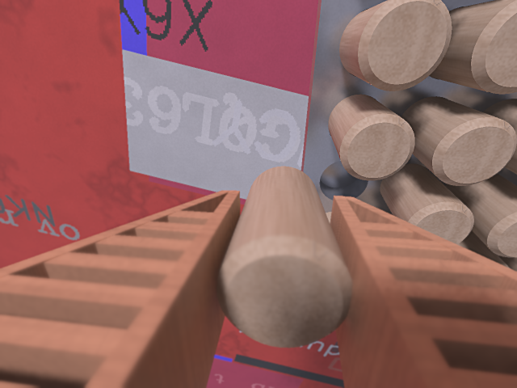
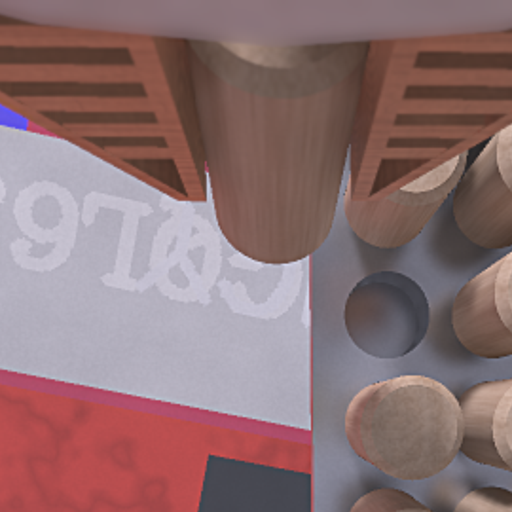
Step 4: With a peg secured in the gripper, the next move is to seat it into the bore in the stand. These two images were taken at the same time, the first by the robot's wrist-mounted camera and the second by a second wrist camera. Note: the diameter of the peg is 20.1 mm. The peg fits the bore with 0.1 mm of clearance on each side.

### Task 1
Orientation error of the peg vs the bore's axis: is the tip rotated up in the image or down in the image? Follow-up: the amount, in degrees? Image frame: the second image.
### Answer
11 deg down

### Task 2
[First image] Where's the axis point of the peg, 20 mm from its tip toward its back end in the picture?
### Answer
(283, 228)

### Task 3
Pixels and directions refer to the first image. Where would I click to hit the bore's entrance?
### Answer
(343, 181)

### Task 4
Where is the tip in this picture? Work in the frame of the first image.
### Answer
(282, 197)

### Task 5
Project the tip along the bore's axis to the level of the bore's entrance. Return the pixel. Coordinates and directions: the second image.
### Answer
(277, 263)

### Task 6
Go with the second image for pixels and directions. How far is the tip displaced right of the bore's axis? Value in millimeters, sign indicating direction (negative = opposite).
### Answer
-26

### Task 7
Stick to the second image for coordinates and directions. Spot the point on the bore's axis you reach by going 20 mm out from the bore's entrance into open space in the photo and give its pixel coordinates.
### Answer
(403, 299)

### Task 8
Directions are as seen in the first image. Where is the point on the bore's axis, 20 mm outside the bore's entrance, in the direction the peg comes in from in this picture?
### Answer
(352, 207)

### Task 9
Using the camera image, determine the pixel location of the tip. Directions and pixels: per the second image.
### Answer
(275, 213)

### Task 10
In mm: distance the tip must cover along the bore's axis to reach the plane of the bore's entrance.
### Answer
36 mm

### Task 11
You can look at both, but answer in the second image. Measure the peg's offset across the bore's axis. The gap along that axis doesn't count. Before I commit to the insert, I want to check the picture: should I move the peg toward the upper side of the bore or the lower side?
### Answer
Move it toward the lower side in the picture.

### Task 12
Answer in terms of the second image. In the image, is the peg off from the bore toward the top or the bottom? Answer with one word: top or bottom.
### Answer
top

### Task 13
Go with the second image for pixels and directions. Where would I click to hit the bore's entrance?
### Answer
(387, 315)

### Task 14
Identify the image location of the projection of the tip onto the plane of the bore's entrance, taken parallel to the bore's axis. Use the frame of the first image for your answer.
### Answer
(286, 153)

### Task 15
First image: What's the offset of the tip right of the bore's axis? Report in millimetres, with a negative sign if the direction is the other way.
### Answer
-22

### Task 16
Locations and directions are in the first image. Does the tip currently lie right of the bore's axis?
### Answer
no
